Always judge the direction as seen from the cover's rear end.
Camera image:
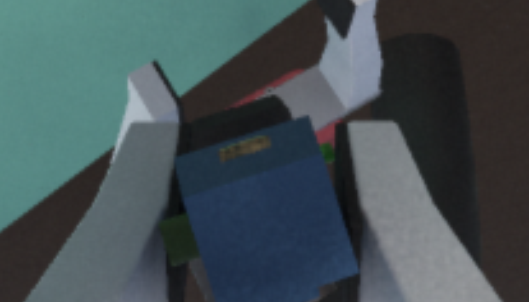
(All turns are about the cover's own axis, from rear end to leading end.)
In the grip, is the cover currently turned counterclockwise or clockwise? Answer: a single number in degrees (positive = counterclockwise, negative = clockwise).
18

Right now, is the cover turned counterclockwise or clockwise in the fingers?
Counterclockwise
